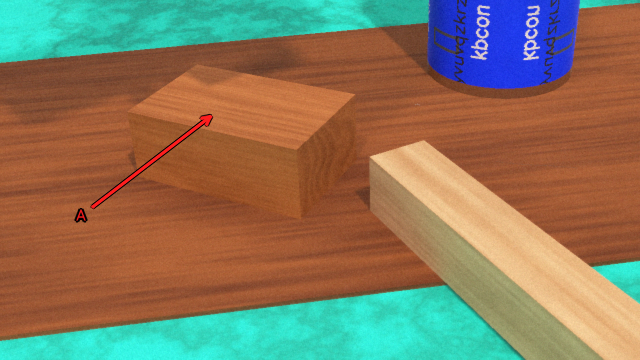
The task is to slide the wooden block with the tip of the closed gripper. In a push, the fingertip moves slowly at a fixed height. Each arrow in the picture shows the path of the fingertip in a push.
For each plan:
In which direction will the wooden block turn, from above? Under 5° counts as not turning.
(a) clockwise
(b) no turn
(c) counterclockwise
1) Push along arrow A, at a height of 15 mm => a
